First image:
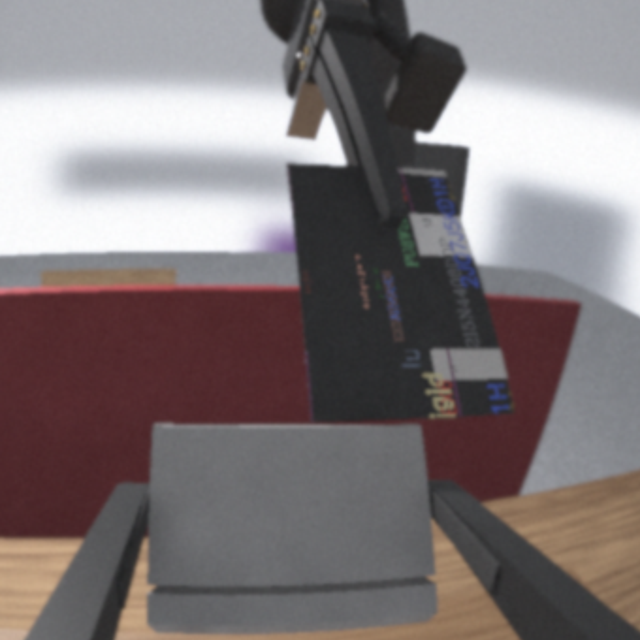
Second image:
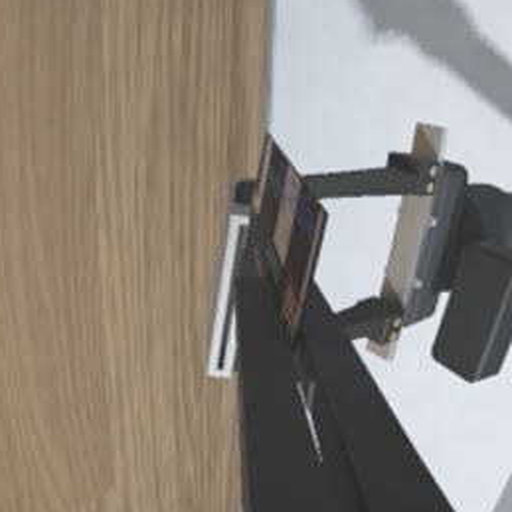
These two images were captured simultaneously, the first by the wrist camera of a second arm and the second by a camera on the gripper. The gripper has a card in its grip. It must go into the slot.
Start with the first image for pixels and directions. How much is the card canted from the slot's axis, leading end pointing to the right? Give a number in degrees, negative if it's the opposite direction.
1.0

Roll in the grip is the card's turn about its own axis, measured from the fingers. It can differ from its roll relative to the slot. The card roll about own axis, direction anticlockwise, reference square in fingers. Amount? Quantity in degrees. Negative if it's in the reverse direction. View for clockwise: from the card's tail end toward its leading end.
-7.9

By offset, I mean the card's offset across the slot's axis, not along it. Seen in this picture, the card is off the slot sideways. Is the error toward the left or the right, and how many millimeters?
Toward the right, 31.4 mm

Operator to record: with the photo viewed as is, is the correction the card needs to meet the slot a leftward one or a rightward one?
Leftward

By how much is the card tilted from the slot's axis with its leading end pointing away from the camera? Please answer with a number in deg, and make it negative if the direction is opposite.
0.4

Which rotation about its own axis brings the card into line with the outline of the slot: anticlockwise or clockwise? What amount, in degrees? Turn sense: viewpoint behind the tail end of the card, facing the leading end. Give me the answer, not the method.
1.6° anticlockwise

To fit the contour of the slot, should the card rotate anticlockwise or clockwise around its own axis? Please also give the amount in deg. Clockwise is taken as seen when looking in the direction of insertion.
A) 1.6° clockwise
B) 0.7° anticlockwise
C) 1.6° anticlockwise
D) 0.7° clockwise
C
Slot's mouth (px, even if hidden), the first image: [289, 431]
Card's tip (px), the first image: [420, 418]
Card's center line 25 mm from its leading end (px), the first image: [404, 328]
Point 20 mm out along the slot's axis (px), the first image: [285, 354]
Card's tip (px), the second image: [251, 214]
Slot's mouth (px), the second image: [231, 301]
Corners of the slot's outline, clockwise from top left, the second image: [239, 224], [246, 225], [223, 370], [216, 369]
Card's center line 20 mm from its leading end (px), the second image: [256, 235]
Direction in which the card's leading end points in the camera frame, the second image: [-0.04, -0.20, 0.98]
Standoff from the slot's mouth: 2.3 mm
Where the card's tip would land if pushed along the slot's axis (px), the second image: [250, 212]
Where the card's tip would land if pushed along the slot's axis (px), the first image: [421, 427]

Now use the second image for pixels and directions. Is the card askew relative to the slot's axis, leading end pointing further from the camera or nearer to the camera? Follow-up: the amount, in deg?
1.1° nearer

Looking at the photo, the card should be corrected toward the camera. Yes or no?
No

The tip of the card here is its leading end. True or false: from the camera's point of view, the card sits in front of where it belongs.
True
